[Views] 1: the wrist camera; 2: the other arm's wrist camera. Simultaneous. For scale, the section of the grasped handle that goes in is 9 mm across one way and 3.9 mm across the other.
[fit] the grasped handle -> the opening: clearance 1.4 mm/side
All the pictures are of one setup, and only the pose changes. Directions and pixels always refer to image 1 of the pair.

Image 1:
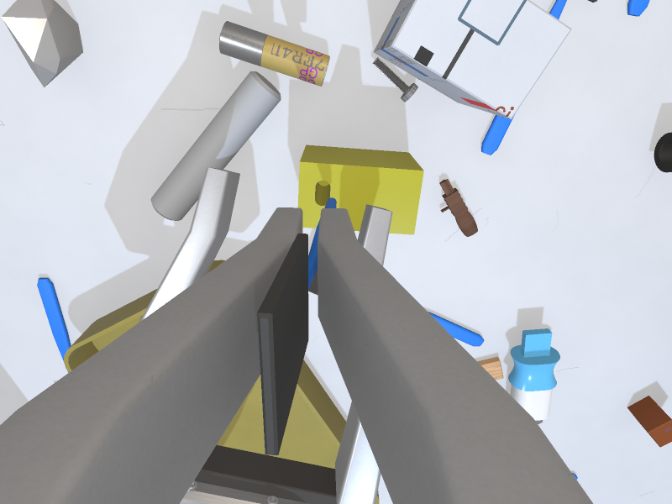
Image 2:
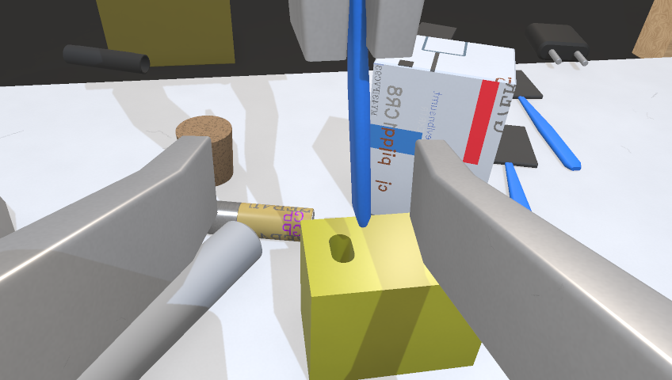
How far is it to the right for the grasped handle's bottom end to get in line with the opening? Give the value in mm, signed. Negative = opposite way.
-4.8
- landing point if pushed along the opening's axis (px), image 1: [332, 197]
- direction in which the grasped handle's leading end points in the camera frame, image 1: [0.09, -0.37, 0.93]
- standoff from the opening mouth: 11.7 mm

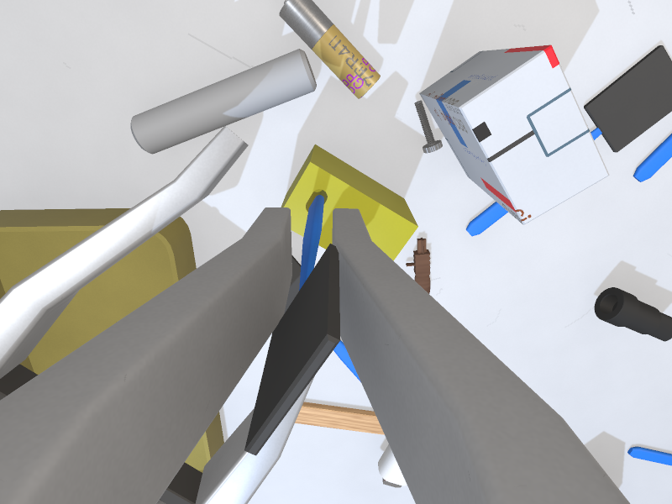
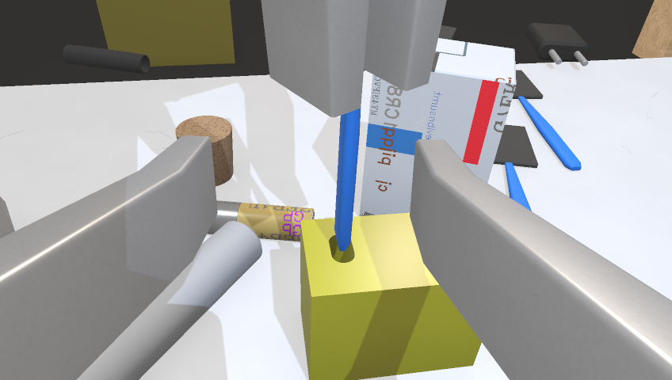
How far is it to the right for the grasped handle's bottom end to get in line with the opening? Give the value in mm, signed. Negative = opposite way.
-0.2
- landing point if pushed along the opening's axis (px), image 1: [317, 201]
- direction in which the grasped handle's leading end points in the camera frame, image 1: [0.00, -0.40, 0.92]
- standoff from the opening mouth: 0.9 mm

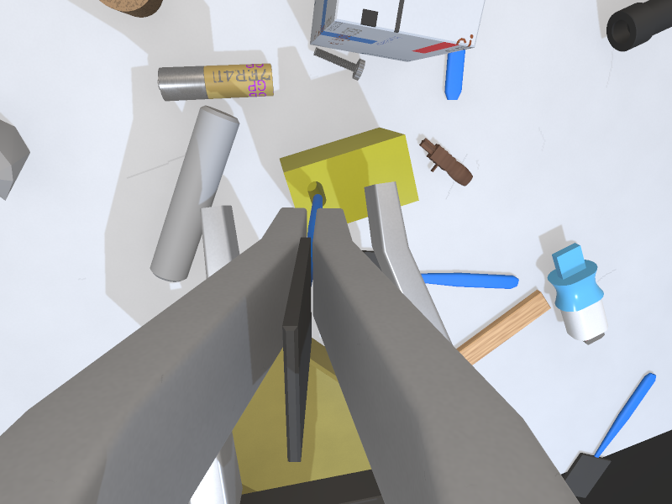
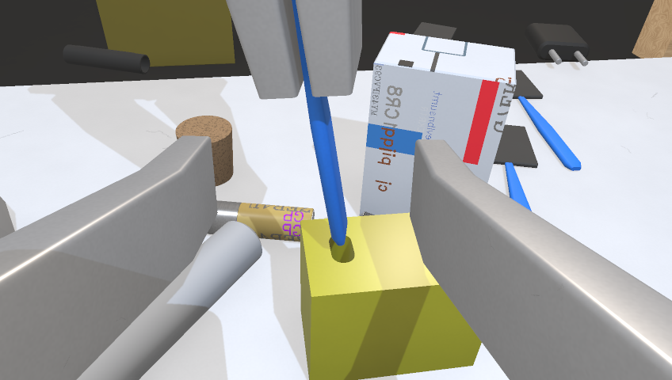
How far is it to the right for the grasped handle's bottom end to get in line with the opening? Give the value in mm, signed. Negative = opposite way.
+0.2
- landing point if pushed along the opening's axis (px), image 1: [316, 198]
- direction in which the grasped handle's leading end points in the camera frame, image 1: [0.00, -0.40, 0.92]
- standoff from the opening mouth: 5.5 mm

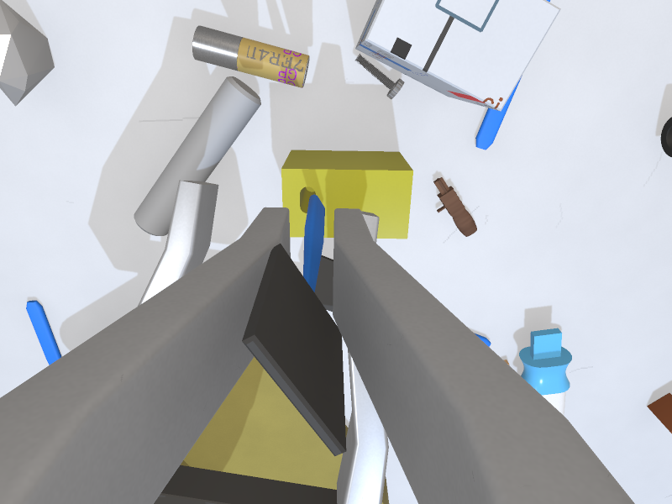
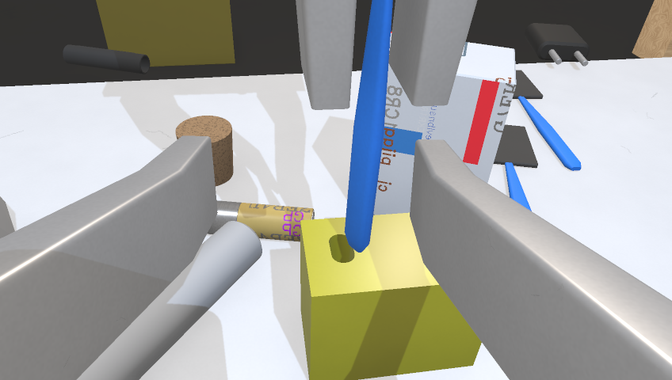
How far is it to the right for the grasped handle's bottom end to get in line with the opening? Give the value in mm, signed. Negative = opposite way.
-4.2
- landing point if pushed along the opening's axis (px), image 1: [317, 201]
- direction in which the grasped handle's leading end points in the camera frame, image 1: [-0.01, -0.40, 0.92]
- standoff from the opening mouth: 0.4 mm

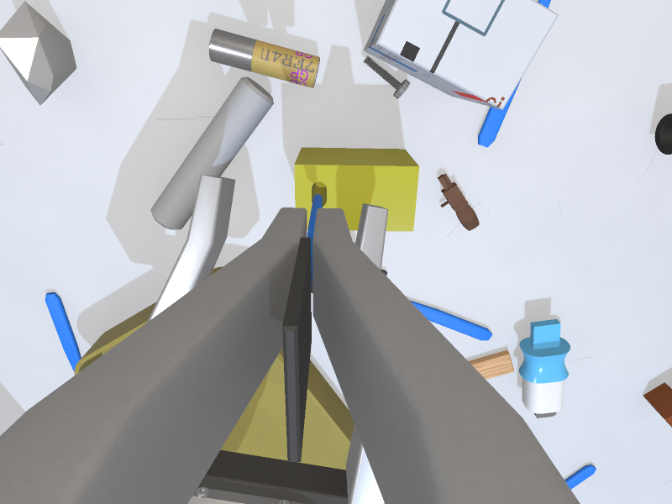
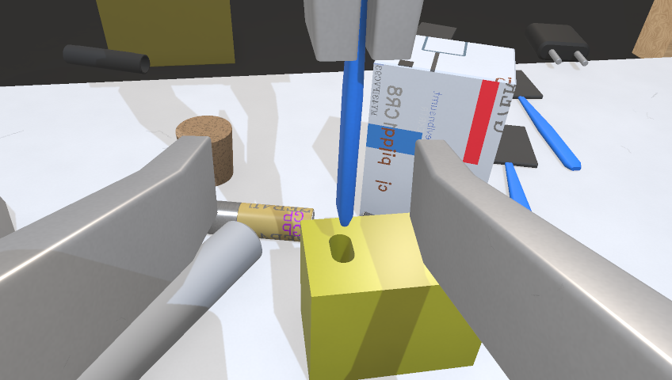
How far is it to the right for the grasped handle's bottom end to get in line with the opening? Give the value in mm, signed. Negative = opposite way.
0.0
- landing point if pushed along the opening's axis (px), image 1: [319, 194]
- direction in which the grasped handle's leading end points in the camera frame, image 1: [0.00, -0.40, 0.92]
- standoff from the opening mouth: 11.0 mm
